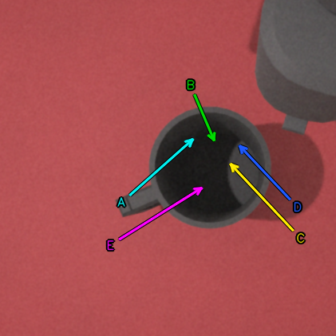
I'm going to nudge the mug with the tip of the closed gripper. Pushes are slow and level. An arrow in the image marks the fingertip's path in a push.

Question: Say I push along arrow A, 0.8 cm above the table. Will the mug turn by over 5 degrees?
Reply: Yes.
